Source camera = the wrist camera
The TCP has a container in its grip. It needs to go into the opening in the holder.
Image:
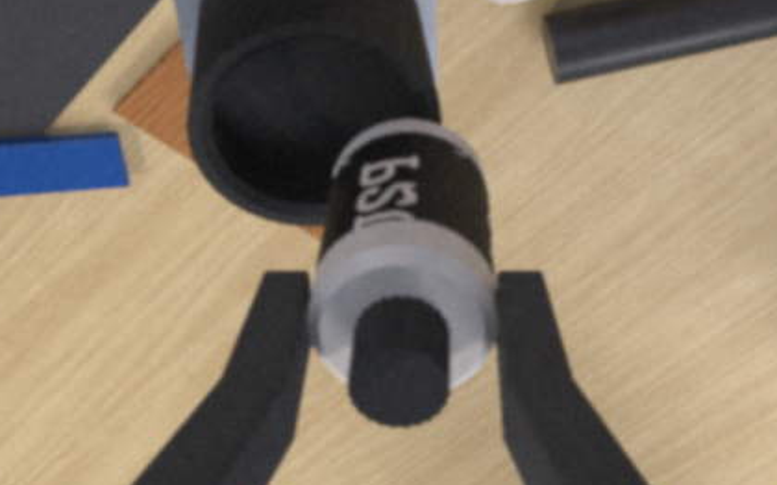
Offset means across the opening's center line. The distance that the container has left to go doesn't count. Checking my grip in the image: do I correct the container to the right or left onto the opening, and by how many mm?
Left, 15.8 mm
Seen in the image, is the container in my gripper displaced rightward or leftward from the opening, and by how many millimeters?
Rightward, 15.8 mm
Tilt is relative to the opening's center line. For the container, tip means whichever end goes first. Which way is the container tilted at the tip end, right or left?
Right
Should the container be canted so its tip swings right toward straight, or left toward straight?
Left
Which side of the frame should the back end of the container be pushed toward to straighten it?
Right
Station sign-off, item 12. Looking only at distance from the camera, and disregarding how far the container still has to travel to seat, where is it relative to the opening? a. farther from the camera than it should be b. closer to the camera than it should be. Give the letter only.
a
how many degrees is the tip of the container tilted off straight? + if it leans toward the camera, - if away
-10°
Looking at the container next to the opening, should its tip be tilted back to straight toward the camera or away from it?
Its tip should be tilted back toward the camera.
